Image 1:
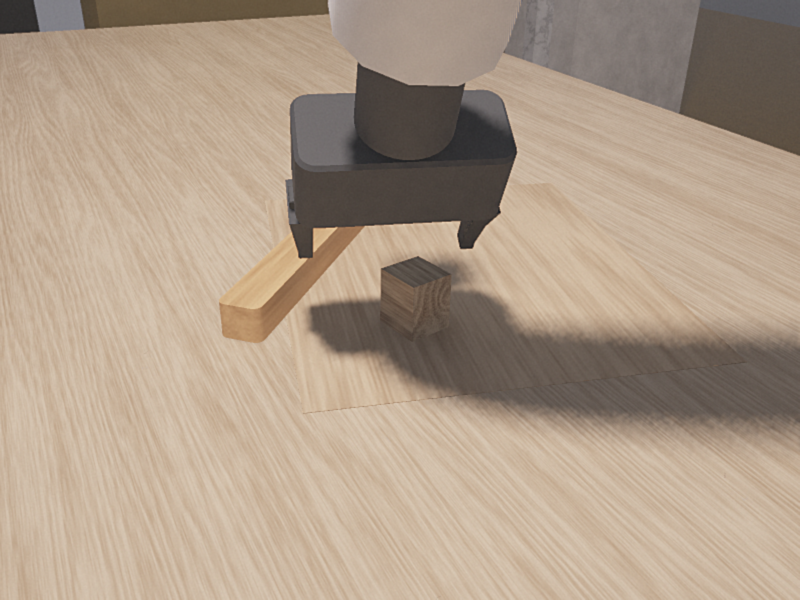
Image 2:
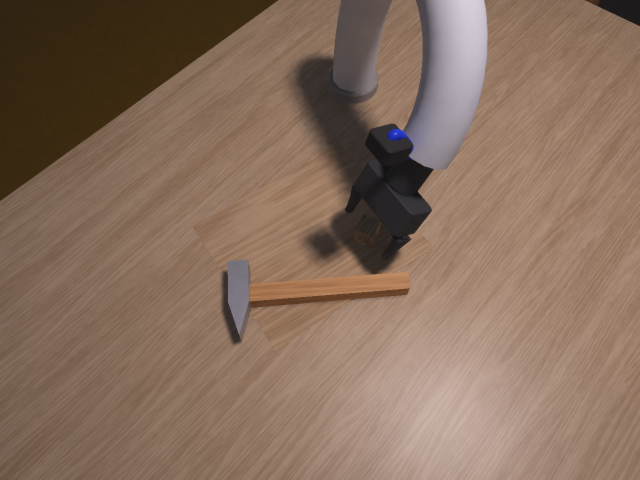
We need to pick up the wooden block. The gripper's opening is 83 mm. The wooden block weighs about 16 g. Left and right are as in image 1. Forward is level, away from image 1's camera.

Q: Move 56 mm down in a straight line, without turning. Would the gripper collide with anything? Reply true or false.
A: true
